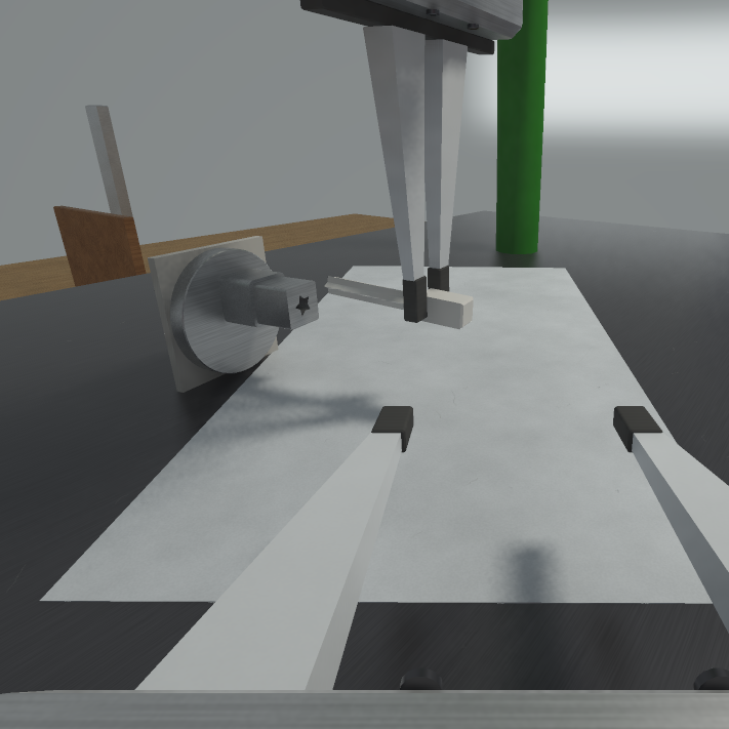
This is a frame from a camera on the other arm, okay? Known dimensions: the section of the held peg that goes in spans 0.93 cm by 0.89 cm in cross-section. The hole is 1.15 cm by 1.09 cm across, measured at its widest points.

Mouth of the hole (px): [303, 304]
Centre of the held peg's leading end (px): [329, 283]
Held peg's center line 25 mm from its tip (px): [370, 292]
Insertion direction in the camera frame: [-0.91, -0.17, 0.37]
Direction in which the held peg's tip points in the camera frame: [-0.91, -0.23, 0.34]
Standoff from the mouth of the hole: 13.4 mm
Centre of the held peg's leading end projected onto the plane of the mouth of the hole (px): [308, 280]
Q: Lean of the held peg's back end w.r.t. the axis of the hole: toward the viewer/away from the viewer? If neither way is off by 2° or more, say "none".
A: none
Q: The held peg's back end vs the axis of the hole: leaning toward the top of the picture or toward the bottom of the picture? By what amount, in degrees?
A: 3.5° down
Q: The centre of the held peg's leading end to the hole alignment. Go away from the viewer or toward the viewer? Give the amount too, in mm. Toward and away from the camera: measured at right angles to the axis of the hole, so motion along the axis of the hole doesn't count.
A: 1.8 mm toward
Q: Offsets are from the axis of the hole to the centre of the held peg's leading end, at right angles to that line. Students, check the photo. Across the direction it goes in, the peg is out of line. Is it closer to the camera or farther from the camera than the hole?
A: Farther
